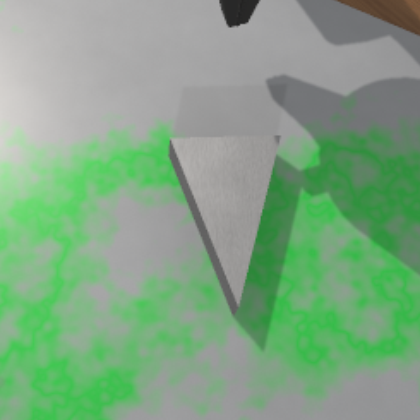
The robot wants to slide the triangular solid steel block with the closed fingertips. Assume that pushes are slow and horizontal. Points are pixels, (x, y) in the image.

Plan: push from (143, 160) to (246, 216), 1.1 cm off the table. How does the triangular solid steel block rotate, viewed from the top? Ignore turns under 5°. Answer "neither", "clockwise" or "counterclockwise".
neither
